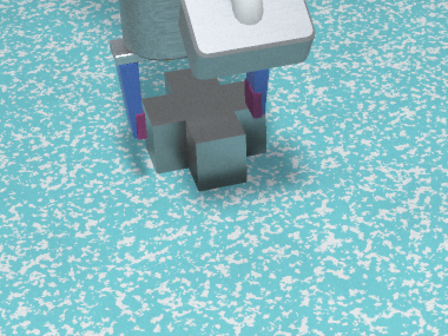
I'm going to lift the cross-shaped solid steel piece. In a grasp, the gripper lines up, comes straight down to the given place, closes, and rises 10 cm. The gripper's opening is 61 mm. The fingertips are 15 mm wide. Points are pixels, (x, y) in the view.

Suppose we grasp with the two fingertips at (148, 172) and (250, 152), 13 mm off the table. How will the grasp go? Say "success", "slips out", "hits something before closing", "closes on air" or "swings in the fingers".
swings in the fingers
